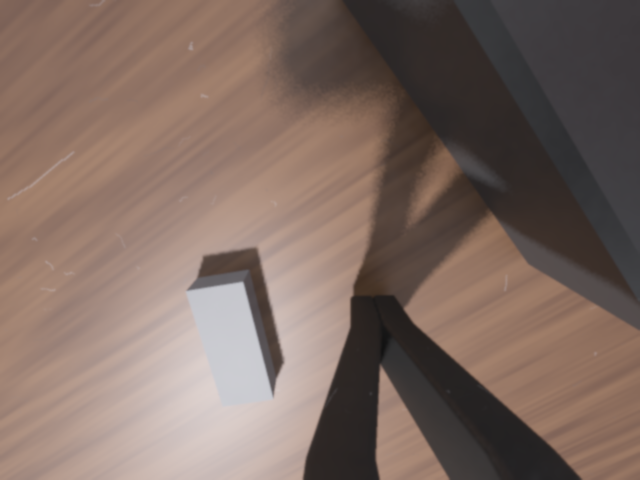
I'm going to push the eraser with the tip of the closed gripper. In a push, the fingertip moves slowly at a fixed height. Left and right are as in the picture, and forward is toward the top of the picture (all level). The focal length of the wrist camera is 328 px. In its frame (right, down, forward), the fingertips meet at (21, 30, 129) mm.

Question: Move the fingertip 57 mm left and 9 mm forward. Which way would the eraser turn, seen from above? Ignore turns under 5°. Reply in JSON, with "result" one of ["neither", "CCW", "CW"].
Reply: {"result": "CCW"}

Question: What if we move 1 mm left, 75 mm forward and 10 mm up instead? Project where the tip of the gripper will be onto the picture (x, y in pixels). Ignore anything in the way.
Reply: (385, 108)
